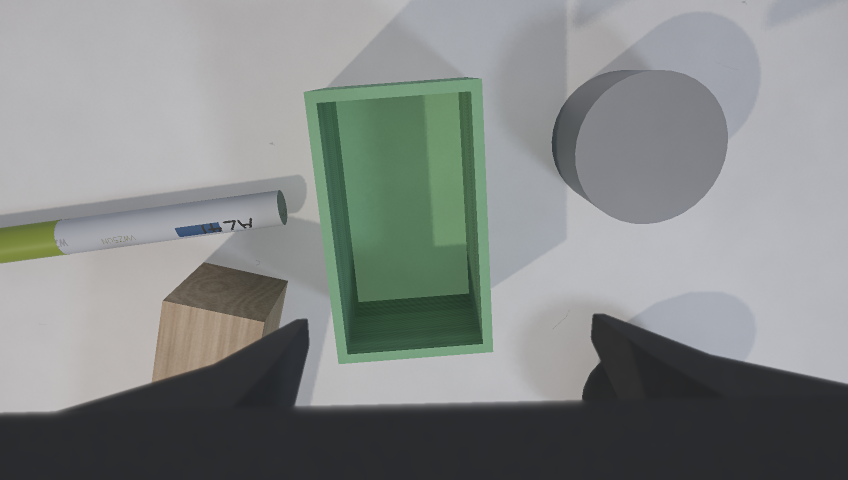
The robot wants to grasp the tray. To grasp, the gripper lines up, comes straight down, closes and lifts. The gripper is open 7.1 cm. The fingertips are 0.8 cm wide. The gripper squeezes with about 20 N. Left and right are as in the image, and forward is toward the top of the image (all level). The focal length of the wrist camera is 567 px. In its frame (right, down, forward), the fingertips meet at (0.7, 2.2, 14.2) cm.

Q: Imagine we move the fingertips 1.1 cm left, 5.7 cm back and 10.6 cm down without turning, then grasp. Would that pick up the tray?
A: No.

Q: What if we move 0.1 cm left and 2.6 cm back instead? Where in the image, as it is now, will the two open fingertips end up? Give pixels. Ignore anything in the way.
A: (312, 422) and (580, 416)

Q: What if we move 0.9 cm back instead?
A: (310, 362) and (588, 357)

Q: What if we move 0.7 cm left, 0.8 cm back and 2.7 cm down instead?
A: (302, 315) and (539, 311)

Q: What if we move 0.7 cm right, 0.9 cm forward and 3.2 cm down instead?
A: (349, 256) and (585, 252)
